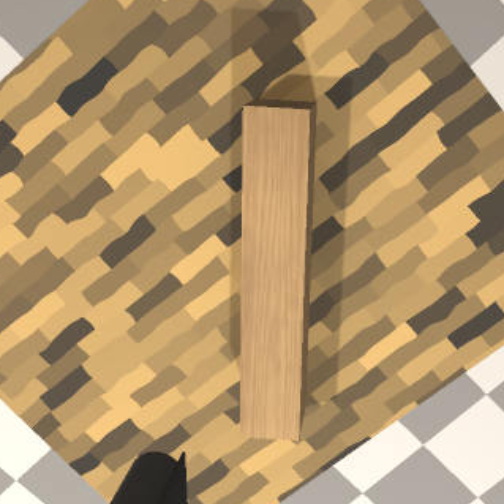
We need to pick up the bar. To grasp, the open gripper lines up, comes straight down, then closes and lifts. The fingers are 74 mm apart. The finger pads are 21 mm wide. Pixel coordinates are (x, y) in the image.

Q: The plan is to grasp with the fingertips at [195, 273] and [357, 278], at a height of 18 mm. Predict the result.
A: It's held firmly, and lifts cleanly.
